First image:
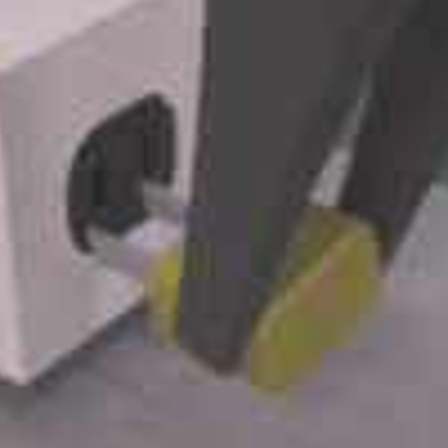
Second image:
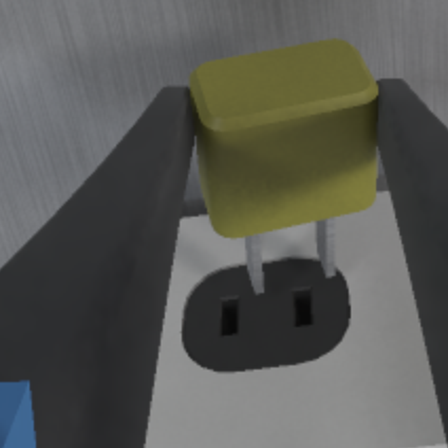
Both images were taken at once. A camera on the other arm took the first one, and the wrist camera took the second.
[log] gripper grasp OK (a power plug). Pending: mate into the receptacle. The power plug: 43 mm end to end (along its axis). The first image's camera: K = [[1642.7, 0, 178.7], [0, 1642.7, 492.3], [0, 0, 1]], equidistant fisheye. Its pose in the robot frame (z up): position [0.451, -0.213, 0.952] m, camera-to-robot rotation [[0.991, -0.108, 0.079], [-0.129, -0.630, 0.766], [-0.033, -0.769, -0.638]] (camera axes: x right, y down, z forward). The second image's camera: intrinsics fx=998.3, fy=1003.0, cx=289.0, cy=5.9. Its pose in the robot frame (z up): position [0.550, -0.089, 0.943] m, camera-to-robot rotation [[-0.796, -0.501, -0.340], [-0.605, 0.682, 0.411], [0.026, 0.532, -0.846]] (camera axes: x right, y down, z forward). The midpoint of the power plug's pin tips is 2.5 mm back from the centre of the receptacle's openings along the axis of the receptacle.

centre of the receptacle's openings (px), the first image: (124,174)
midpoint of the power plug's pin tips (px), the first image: (119,220)
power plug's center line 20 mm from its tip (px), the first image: (212,260)
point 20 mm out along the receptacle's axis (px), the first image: (226,208)
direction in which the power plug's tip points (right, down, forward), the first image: [-0.72, -0.40, 0.56]
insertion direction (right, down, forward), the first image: [-0.80, -0.36, 0.48]
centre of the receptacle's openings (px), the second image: (265,310)
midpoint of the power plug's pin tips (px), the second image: (290,272)
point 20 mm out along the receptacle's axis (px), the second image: (245,226)
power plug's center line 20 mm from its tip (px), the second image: (287,188)
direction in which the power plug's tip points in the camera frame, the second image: [0.03, 0.83, 0.55]
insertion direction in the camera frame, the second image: [0.15, 0.83, 0.53]
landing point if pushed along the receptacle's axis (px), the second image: (293,282)
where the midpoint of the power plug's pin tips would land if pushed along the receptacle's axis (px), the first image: (107,216)
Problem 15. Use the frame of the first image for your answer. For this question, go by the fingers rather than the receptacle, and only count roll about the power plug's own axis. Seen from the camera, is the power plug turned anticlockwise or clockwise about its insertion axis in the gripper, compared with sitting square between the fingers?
Anticlockwise
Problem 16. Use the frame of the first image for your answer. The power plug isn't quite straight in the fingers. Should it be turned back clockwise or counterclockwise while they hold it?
It should be turned back clockwise, 13.5 degrees.
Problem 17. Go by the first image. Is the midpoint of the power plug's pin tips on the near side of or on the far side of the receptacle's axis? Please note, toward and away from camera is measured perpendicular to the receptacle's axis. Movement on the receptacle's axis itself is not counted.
near side
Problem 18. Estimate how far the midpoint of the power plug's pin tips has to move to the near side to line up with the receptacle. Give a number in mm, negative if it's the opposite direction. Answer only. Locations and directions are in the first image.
-0.7
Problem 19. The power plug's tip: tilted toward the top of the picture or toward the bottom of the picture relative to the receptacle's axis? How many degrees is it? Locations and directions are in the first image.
up, 2.9°
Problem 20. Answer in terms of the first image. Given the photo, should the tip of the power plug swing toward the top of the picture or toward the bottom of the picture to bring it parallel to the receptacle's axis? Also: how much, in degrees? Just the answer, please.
down, 2.9°
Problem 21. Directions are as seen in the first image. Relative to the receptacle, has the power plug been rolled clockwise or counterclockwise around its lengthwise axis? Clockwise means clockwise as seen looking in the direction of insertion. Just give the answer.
counterclockwise
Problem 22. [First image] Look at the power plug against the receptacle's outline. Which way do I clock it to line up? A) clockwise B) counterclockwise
A
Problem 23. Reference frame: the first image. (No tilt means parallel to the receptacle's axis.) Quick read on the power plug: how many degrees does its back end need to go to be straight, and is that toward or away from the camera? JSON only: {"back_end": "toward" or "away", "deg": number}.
{"back_end": "away", "deg": 6.4}
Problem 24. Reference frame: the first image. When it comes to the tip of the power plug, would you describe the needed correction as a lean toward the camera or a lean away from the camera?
Toward
